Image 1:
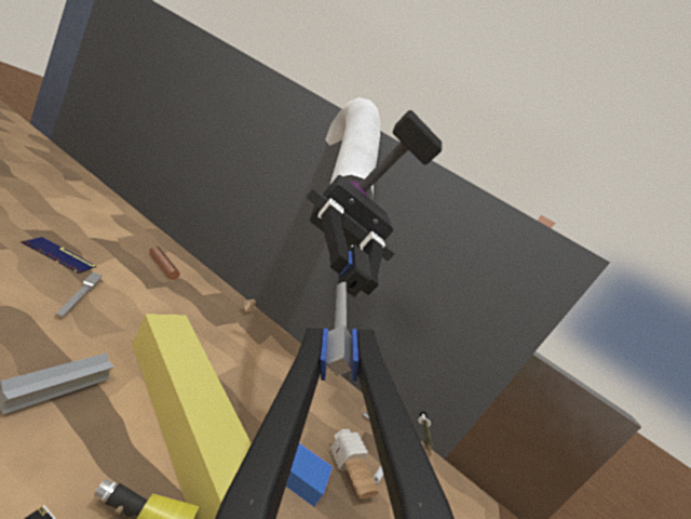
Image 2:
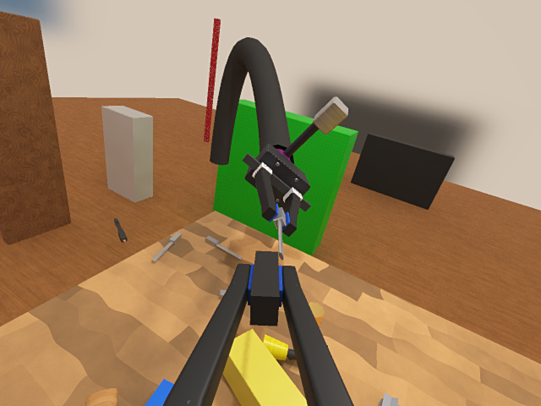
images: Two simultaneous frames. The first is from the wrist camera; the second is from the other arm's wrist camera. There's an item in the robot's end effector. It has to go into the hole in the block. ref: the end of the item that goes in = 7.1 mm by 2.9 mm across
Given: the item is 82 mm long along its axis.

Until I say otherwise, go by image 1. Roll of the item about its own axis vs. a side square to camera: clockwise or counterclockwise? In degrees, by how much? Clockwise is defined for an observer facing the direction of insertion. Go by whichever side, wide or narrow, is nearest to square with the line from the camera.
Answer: Unclear from this view: somewhere between 7 degrees counterclockwise and 36 degrees counterclockwise. A closer look or another angle would help.
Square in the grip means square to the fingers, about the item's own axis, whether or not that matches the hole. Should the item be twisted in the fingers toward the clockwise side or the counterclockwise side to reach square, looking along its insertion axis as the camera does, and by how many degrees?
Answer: the clockwise side, 29 degrees
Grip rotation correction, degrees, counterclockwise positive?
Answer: -29°
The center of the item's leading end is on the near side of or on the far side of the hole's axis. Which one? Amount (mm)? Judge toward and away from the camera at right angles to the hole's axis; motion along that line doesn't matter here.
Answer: 6.3 mm to the near side
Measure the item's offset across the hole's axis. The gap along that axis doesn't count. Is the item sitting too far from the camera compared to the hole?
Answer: No
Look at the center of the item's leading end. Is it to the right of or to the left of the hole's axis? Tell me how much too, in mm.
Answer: 8.1 mm left
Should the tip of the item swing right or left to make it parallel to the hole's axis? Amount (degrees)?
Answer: 0 degrees
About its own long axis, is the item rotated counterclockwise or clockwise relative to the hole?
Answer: Clockwise
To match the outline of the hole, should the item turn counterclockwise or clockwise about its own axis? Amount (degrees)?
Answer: 23 degrees counterclockwise
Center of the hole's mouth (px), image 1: (353, 285)
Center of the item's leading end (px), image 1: (341, 284)
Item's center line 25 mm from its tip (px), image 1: (341, 303)
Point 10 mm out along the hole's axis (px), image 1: (353, 291)
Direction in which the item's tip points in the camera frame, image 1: [0.00, -0.39, 0.92]
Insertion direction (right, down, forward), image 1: [0.00, -0.39, 0.92]
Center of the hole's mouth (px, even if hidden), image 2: (267, 264)
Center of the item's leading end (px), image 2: (281, 256)
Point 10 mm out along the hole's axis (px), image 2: (267, 256)
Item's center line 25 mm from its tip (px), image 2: (280, 239)
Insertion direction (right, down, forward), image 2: [-0.01, 0.36, -0.93]
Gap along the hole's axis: 12.0 mm
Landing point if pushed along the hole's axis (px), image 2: (281, 265)
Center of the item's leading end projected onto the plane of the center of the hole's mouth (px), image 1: (341, 277)
